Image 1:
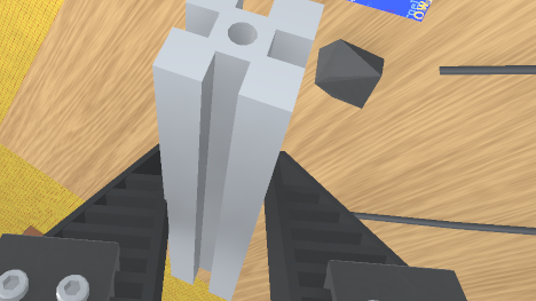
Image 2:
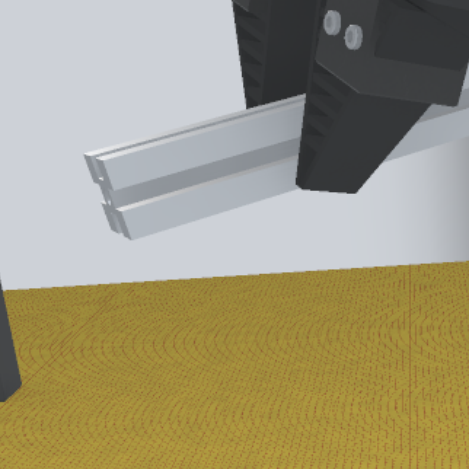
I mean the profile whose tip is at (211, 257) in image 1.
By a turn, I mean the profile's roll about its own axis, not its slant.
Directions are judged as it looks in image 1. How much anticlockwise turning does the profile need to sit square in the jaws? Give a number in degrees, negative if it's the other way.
17

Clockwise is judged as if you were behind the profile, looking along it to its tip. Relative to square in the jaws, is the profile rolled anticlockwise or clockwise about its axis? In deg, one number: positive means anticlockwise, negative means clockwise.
-17
